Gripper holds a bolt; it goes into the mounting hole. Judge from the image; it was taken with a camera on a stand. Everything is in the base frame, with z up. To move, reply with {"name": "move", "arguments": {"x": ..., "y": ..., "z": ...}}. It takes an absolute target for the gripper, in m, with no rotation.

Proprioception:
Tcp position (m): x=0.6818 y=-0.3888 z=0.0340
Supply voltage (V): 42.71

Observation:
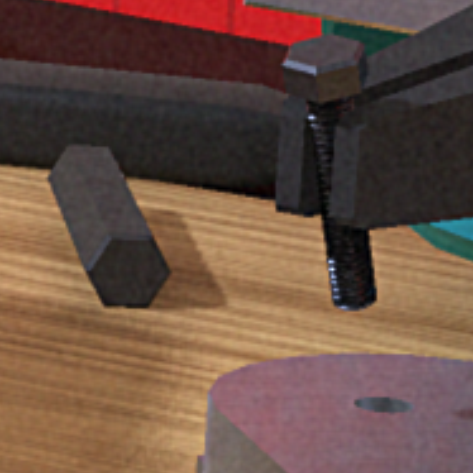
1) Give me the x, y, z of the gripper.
x=0.6818 y=-0.3888 z=0.0340

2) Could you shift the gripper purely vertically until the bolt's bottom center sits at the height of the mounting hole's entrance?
{"name": "move", "arguments": {"x": 0.6818, "y": -0.3888, "z": 0.0262}}
